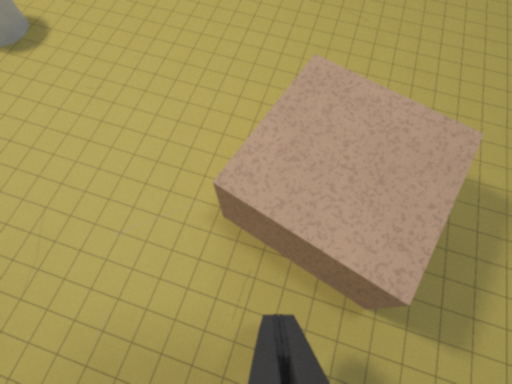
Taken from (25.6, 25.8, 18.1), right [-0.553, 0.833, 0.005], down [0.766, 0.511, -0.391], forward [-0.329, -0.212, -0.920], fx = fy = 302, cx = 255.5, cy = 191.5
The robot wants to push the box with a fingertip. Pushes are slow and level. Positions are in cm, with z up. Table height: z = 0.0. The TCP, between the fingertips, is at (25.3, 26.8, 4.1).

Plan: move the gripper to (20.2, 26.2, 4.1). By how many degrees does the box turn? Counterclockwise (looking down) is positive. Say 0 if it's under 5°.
0

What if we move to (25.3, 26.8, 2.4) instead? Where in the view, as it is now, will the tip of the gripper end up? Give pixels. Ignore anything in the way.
(275, 326)

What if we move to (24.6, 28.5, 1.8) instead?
(313, 334)

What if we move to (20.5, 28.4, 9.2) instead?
(417, 221)

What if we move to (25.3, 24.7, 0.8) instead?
(240, 302)
